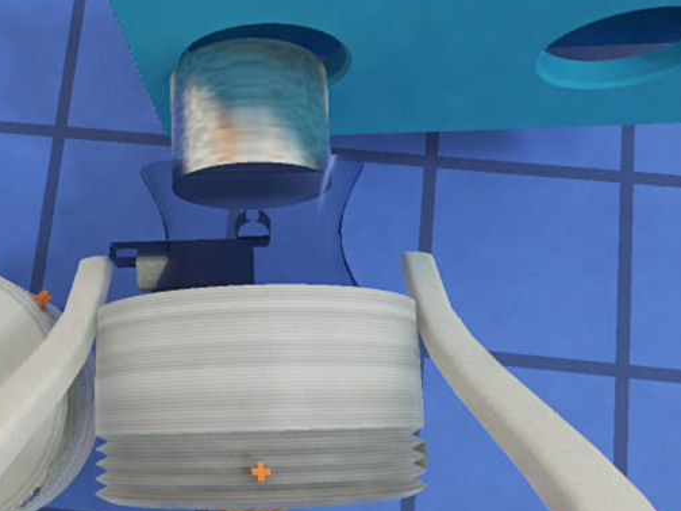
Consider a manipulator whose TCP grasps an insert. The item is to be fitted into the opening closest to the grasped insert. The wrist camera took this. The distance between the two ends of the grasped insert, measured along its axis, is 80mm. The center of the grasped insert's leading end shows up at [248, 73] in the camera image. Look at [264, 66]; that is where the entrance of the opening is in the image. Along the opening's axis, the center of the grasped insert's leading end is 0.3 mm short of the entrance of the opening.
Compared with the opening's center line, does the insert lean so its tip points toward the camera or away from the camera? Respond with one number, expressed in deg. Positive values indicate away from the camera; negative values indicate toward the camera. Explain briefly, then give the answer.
If it were straight, the insert would be seen about 65° from end-on
It's seen about 65° from end-on
Its tail end leans 65 - 65 = 0°
Final answer: 0
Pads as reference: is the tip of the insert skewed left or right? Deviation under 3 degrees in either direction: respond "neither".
neither
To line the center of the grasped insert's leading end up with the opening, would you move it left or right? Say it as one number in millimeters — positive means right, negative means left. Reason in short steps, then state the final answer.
Tip at [248, 73], opening at [264, 66]
Gap along the axis ≈ 0.3 mm
Pushed straight in, it lands at [248, 71]
Its miss has a component of 16.6 px left
Scale that way ≈ 5.16 px/mm
Offset = 16.6 / 5.16 = 3.2 mm
Final answer: 3.2
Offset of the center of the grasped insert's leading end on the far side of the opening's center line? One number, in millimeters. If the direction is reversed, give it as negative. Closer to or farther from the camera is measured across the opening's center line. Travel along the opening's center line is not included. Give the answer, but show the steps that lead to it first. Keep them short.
Tip at [248, 73], opening at [264, 66]
Gap along the axis ≈ 0.3 mm
Pushed straight in, it lands at [248, 71]
Its miss has a component of 5.2 px away from the camera
Scale that way ≈ 2.29 px/mm
Offset = 5.2 / 2.29 = 2.3 mm
Final answer: 2.3
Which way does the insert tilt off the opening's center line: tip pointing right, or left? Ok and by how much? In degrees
left, 1 degree
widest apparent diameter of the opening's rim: 163 px
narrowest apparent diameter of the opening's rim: 73 px
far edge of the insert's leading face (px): [249, 103]
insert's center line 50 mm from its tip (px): [256, 328]
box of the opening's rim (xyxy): [183, 26, 346, 99]
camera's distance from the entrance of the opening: 15.9 cm
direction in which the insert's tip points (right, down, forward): [-0.03, -0.98, 0.18]
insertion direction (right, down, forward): [-0.01, -0.98, 0.18]
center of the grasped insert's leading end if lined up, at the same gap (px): [264, 67]
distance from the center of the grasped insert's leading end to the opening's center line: 3.9 mm
